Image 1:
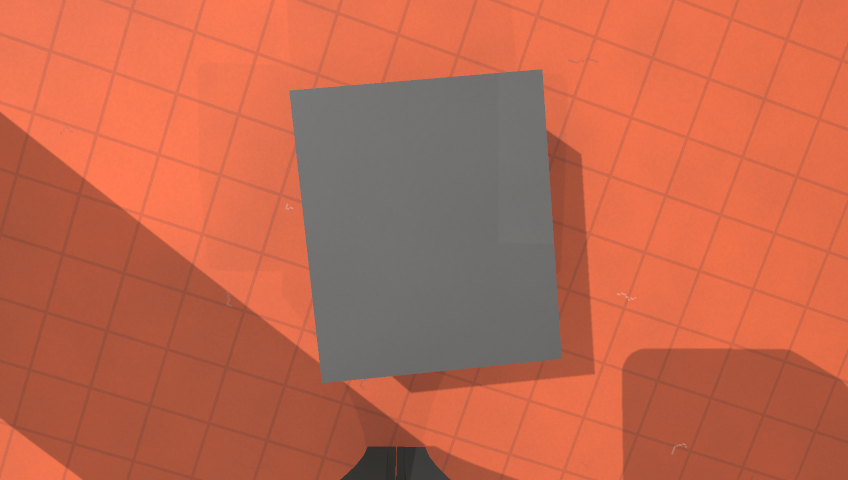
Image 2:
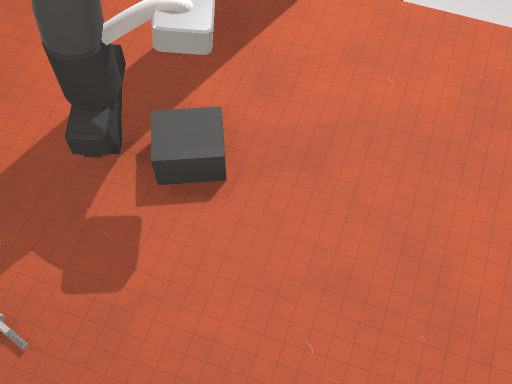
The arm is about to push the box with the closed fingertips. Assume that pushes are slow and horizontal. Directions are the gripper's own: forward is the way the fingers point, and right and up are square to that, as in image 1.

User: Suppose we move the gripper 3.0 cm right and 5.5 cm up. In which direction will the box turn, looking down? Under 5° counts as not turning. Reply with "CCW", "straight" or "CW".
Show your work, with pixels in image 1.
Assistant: The push goes from (396, 465) to (507, 277).
In image 1, it goes mostly up.
The center of mass is at (425, 223). Projected to the push's height, it's at (423, 219).
The push's line passes right of the center of mass.
Pushing up, right of the center of mass, turns it counterclockwise.
Answer: CCW
